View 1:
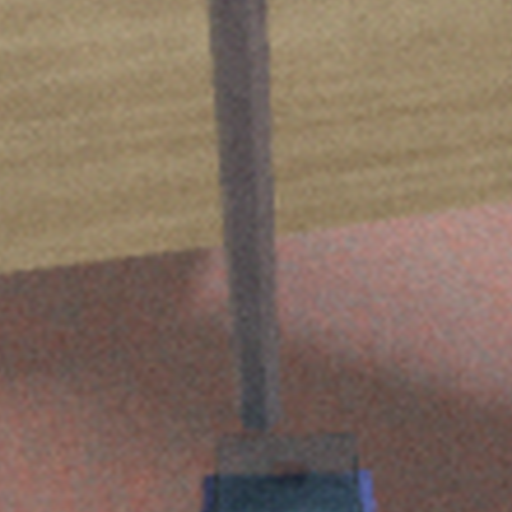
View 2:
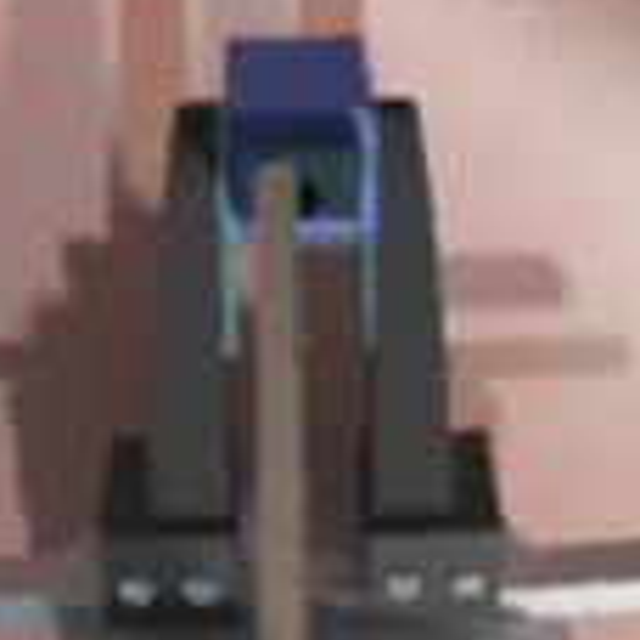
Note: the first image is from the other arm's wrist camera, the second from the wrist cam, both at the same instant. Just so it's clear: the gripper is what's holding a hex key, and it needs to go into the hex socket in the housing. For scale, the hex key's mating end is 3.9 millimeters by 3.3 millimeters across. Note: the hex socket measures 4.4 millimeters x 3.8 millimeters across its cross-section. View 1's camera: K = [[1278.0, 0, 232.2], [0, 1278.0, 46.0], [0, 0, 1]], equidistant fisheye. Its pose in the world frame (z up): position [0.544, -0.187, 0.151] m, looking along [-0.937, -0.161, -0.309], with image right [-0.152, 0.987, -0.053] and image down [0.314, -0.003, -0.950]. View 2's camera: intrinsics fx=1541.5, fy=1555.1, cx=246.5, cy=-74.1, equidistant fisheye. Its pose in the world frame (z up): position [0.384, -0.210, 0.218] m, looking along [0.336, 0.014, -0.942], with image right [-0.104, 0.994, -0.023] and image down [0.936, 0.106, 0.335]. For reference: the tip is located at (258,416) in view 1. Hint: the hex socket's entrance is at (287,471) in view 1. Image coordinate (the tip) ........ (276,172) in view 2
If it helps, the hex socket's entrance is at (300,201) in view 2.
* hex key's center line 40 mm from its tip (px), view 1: (239,39)
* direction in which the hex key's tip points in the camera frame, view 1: [0.05, 0.80, 0.60]
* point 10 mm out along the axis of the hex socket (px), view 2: (302,254)
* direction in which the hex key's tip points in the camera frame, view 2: [0.00, -0.62, 0.79]
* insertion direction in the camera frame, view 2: [0.01, -0.33, 0.94]
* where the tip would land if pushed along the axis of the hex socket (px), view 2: (275,159)
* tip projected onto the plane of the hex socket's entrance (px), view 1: (259,440)

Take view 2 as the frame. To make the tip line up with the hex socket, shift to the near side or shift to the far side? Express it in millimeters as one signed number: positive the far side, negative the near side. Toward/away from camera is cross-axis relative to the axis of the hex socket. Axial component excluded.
+4.7

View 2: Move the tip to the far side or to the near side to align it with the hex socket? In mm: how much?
far side, 4.7 mm

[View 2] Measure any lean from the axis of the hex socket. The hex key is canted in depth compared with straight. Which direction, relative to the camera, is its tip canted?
Toward the camera

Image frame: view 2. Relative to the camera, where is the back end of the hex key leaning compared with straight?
Away from the camera

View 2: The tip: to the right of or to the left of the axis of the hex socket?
left

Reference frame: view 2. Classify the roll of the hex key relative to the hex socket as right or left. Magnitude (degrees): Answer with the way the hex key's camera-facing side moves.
Can't tell exactly from this view: probably between 1° left and 38° right. I'd look again from closer, or from another side.

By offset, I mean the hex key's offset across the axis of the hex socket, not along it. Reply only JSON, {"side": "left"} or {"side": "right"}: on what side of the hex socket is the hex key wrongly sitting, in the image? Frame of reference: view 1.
{"side": "left"}

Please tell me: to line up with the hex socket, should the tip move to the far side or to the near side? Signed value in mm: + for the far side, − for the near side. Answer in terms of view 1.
-4.6

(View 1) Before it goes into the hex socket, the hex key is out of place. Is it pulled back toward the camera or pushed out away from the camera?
Pushed out
